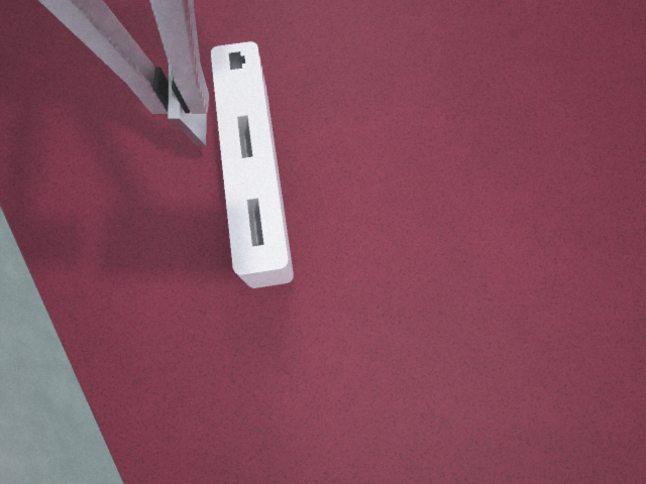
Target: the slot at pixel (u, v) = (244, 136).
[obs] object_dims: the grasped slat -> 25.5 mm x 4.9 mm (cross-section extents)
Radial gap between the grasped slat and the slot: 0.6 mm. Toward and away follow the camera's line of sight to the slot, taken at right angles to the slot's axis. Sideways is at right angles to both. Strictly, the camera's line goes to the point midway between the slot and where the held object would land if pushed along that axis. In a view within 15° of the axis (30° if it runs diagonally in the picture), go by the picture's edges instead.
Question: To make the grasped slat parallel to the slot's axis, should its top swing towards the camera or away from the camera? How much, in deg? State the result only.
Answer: 17 deg away
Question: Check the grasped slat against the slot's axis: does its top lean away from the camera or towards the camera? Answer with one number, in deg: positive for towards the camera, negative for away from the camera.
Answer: 17
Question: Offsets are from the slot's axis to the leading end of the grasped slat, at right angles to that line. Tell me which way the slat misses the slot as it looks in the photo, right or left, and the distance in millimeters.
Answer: Left, 18.9 millimeters
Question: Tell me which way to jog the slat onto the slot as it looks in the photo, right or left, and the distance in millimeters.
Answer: Right, 18.9 millimeters
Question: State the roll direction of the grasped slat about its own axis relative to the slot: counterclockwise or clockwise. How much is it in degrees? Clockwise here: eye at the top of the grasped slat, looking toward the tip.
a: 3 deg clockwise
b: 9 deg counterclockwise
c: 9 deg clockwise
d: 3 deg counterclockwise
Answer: c
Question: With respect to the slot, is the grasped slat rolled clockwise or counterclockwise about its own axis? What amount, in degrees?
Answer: 9 deg clockwise
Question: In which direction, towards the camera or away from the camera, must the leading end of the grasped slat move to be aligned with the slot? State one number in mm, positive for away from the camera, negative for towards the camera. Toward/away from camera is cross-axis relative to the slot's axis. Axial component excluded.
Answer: -11.9
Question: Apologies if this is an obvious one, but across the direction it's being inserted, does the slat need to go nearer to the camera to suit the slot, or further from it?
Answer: nearer
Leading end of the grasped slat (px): [201, 122]
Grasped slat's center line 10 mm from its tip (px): [197, 117]
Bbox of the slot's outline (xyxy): [236, 115, 252, 158]
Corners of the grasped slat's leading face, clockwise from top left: [197, 99], [206, 99], [206, 146], [197, 145]
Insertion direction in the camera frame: [0.00, 0.28, 0.96]
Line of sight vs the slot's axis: 32 deg
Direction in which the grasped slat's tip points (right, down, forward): [-0.07, -0.01, 1.00]
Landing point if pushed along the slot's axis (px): [206, 131]
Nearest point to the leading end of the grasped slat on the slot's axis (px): [241, 127]
